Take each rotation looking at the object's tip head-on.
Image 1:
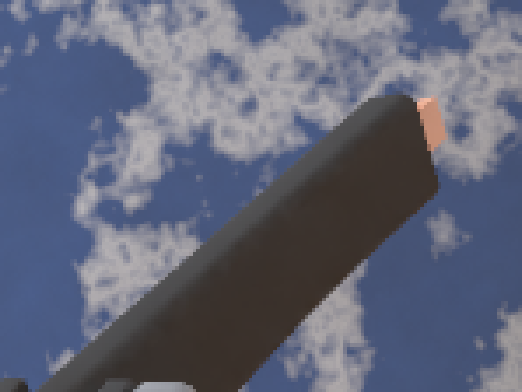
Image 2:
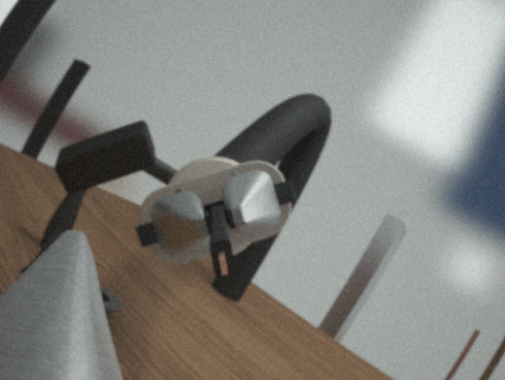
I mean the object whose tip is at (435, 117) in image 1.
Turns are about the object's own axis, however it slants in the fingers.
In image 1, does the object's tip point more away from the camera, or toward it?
away
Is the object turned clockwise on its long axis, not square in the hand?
yes
